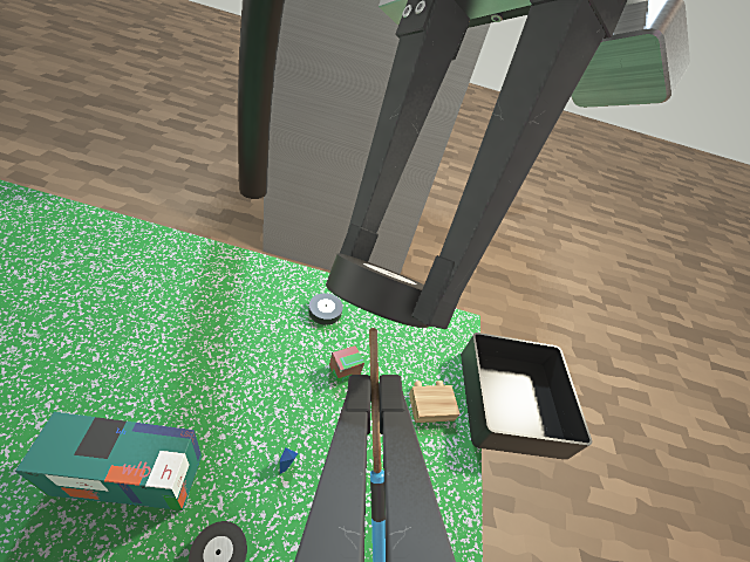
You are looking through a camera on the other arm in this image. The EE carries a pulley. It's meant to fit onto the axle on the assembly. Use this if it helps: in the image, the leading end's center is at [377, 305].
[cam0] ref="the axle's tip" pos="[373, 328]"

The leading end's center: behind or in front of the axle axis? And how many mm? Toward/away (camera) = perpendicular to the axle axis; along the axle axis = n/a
2 mm behind
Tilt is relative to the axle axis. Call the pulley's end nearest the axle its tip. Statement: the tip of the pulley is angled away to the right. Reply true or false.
false
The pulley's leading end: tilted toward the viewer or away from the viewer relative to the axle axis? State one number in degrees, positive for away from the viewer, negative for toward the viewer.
-1.0
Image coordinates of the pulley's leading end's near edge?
[378, 316]
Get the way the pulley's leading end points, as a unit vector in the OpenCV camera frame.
[-0.36, 0.93, 0.10]
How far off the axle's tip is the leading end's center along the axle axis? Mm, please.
9 mm
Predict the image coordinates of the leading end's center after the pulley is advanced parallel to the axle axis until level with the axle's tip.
[378, 327]
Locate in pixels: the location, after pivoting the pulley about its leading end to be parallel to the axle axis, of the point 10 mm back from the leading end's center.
[376, 280]
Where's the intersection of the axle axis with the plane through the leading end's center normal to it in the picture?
[372, 306]
